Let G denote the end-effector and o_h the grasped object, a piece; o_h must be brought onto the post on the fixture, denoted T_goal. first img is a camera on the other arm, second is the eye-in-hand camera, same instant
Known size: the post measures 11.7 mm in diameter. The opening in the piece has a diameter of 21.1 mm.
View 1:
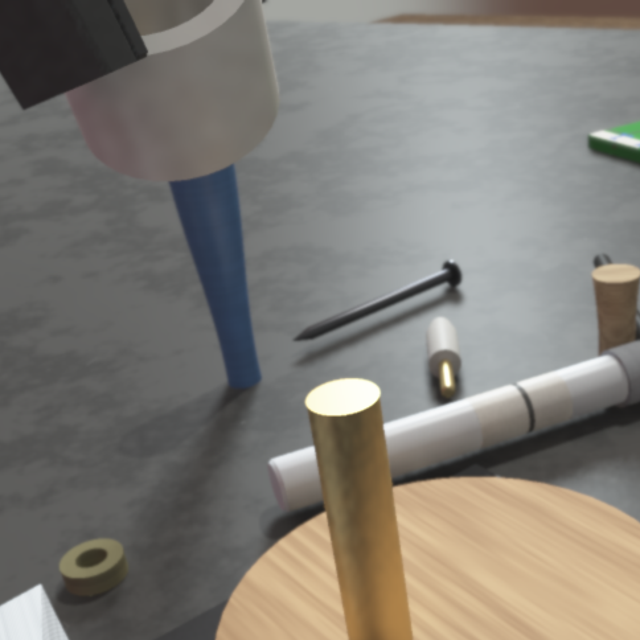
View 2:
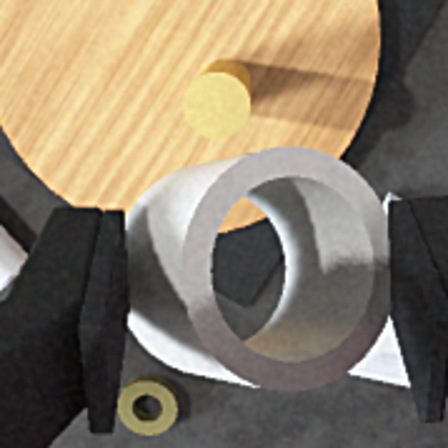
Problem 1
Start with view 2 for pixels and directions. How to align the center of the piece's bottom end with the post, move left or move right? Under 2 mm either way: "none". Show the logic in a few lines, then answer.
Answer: Leading end at (215, 269), post at (216, 105)
Gap along the axis ≈ 46.2 mm
Pushed straight on, it lands at (225, 204)
Its miss has a component of 8.9 px right
Scale that way ≈ 5.78 px/mm
Offset = 8.9 / 5.78 = 1.5 mm
Final answer: none

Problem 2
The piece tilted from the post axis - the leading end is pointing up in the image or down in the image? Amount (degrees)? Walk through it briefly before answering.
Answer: Leading end at (215, 269)
20 mm back along its center line: (291, 268)
If it were straight, that would be at (208, 313)
The difference has a component of 37.5 px up in the image
At about 8.46 px/mm, that's 37.5 / 8.46 = 4.4 mm
Its rear end leans asin(4.4 / 20) = 13° that way, so its leading end points down in the image
Final answer: down, 13 degrees

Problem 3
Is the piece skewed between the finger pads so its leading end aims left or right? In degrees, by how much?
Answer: left, 26 degrees

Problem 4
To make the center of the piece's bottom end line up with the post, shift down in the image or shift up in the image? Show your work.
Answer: Leading end at (215, 269), post at (216, 105)
Gap along the axis ≈ 46.2 mm
Pushed straight on, it lands at (225, 204)
Its miss has a component of 98.6 px down in the image
Scale that way ≈ 5.68 px/mm
Offset = 98.6 / 5.68 = 17.4 mm
Final answer: up

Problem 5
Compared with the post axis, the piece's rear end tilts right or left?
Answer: right
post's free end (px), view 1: (342, 396)
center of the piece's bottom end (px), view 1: (180, 108)
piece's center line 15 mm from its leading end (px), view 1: (153, 19)
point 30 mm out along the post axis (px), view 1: (313, 215)
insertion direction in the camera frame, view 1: [0.11, 0.87, 0.47]
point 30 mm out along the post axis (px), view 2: (208, 124)
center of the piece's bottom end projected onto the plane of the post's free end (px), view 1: (241, 394)
